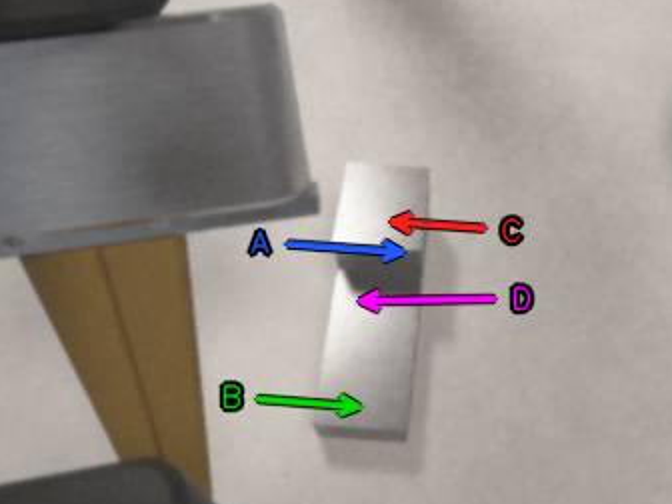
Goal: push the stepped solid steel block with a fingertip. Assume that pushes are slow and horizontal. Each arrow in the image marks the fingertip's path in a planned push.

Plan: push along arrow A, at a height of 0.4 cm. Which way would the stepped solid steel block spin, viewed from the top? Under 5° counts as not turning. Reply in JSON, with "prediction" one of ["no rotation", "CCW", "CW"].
{"prediction": "CW"}
